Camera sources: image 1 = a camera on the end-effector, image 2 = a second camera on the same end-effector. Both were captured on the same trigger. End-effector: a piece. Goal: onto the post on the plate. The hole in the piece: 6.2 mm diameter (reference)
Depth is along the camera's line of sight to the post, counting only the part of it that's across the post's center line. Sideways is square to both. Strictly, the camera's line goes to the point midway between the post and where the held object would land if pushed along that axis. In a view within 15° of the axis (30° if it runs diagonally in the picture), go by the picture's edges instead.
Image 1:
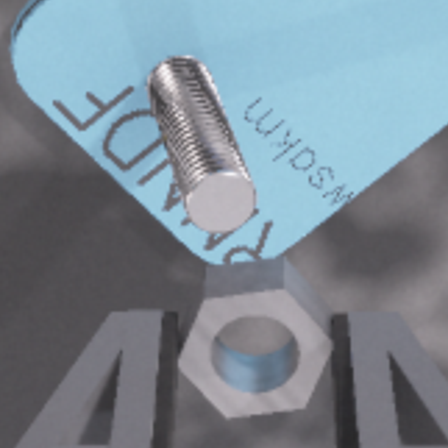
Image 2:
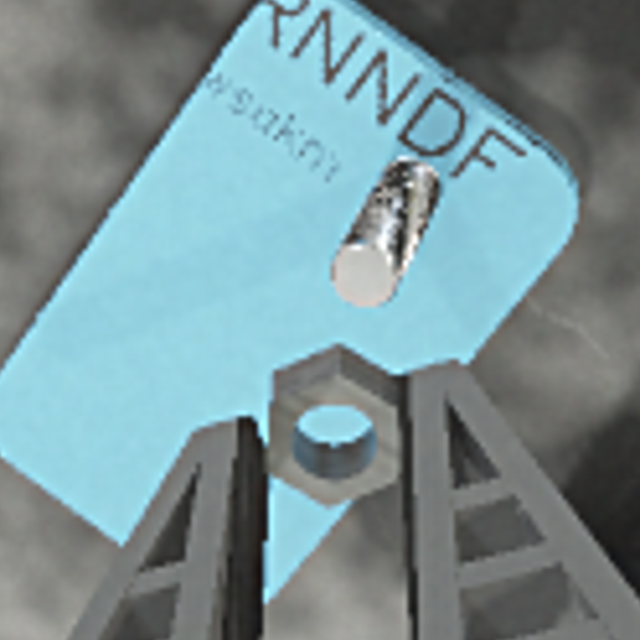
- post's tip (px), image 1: [221, 204]
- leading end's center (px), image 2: [334, 406]
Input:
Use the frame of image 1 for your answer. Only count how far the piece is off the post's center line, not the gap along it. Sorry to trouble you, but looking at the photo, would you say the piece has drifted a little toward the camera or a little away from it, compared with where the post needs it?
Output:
toward
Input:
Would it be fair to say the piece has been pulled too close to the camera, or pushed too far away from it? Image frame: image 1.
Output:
pulled
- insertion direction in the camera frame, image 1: [-0.19, -0.47, 0.86]
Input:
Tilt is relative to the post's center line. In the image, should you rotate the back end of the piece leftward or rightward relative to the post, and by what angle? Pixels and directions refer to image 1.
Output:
Rightward, 10°
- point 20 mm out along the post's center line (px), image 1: [274, 351]
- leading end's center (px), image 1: [255, 317]
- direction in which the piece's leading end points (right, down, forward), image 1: [0.01, -0.39, 0.92]
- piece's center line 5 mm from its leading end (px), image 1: [255, 353]
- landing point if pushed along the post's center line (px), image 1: [206, 180]
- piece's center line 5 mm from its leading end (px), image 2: [334, 442]
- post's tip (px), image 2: [363, 276]
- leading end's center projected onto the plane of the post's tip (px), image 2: [385, 300]
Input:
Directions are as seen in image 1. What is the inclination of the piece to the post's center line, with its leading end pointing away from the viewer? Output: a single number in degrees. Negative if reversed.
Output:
9
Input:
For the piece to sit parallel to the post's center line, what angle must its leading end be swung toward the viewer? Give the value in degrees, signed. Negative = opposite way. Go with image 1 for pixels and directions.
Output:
9
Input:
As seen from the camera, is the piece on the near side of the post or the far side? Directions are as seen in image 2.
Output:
far
